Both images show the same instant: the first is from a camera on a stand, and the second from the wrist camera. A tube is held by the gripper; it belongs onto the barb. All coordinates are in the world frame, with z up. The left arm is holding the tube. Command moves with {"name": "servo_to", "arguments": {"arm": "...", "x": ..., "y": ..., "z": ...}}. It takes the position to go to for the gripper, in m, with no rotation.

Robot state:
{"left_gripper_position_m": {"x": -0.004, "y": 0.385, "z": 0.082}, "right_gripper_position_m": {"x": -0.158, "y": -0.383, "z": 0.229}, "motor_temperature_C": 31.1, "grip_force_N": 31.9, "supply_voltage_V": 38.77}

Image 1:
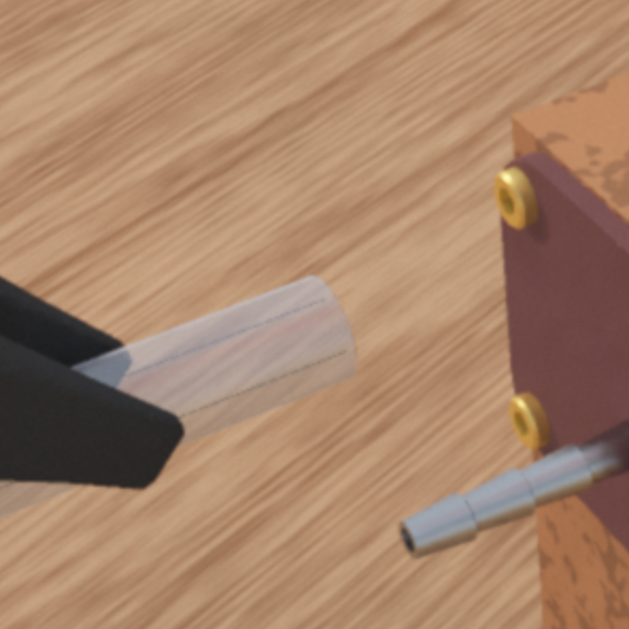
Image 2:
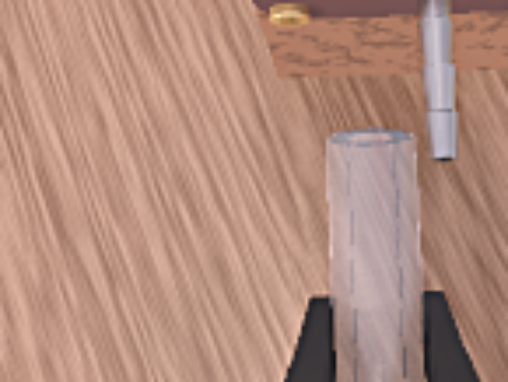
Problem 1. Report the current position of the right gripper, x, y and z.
{"x": -0.158, "y": -0.383, "z": 0.229}
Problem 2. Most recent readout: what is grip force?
31.9 N
